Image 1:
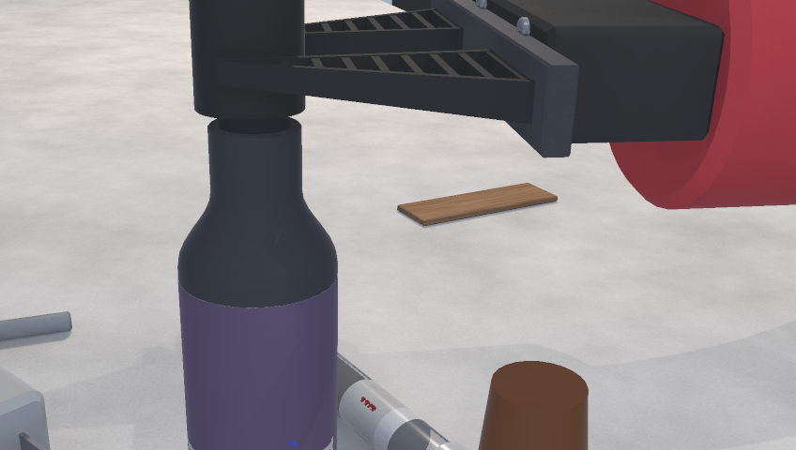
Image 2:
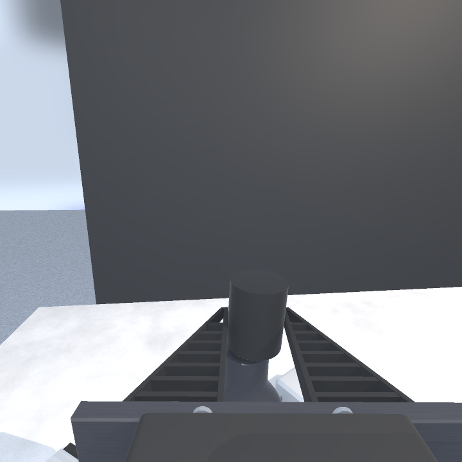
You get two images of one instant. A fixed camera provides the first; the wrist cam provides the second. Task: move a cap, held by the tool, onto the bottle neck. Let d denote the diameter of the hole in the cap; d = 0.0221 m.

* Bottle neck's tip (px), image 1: (254, 124)
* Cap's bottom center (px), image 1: (250, 109)
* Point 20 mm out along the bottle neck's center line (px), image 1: (252, 34)
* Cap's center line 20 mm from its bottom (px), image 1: (247, 19)
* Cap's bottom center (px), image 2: (253, 342)
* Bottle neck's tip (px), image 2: (246, 348)
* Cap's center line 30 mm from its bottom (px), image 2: (259, 281)
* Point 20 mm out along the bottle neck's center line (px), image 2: (247, 309)
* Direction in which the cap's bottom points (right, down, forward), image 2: [-0.06, 0.97, 0.25]
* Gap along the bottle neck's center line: 2.6 mm
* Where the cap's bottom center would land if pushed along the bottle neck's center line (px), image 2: (253, 347)
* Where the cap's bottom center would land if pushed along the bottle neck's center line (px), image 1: (250, 120)
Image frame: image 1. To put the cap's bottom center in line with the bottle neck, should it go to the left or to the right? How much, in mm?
Right, 0.9 mm
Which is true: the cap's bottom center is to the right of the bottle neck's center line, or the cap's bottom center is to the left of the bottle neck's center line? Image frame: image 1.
Left
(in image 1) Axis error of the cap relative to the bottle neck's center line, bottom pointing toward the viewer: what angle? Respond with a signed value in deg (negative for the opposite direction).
2.8
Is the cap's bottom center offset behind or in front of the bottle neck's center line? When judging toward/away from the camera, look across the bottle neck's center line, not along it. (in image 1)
Behind
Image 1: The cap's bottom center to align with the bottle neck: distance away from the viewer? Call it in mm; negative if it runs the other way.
-3.3
